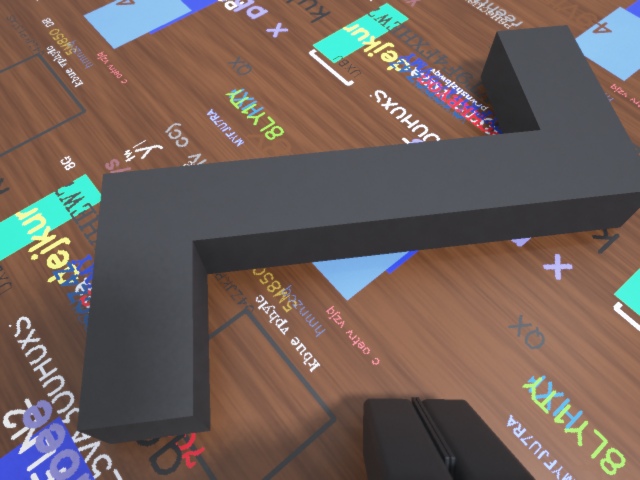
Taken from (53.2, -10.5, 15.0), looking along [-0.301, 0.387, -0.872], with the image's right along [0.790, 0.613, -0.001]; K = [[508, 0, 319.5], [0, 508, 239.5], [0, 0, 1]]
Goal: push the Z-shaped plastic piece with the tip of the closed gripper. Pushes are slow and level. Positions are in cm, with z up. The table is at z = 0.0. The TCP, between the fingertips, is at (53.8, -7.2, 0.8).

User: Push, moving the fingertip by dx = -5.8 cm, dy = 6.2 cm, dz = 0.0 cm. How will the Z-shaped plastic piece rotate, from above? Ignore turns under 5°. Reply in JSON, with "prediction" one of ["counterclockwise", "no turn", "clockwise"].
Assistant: {"prediction": "no turn"}
